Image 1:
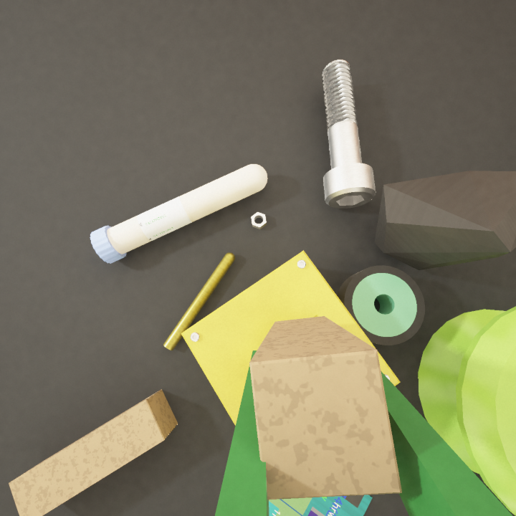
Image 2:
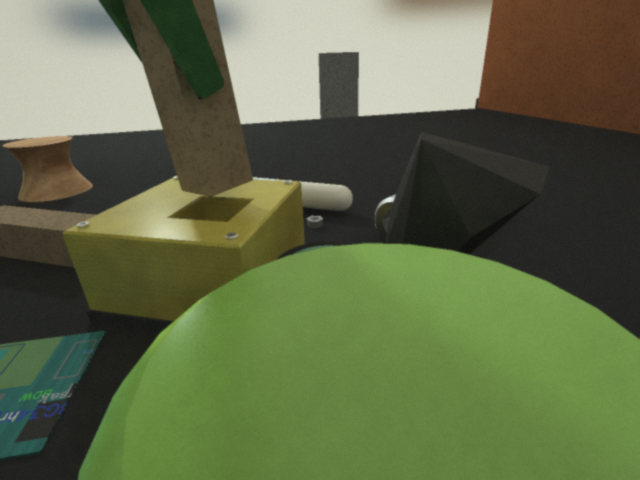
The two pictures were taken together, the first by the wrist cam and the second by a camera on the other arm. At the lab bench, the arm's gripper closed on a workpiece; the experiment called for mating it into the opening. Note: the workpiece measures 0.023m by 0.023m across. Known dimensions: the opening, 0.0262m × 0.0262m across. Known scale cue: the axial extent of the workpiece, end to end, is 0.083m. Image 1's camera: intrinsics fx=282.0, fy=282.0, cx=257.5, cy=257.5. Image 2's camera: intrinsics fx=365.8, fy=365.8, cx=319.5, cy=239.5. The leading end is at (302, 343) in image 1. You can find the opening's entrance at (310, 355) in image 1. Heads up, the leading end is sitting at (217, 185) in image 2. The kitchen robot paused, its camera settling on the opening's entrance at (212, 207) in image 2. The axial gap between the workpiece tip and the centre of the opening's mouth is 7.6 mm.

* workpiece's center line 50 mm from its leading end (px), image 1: (309, 373)
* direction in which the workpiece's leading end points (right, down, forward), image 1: [0.12, 0.13, 0.98]
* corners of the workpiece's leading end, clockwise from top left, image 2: (183, 191), (223, 176), (251, 180), (210, 196)
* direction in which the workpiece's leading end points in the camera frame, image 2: [0.13, 0.89, 0.43]
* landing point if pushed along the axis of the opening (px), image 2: (220, 201)
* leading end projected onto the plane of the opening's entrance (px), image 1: (301, 342)
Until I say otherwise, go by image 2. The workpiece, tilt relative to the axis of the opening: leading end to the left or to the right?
right
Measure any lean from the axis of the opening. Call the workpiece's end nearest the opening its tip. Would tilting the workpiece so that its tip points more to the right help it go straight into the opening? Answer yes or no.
no
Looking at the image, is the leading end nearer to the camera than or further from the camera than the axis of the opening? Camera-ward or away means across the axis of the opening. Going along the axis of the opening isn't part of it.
further
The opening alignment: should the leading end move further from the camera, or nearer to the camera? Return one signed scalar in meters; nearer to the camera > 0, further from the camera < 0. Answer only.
+0.0066
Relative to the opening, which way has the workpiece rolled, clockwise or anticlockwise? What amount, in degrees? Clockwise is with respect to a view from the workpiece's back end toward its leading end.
clockwise, 27°
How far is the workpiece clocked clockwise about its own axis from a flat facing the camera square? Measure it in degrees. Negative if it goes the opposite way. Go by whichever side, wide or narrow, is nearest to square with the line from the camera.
-31
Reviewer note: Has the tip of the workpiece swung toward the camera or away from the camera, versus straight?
The tip has swung 2° toward the camera.
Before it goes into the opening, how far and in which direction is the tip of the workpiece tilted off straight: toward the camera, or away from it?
2° toward the camera
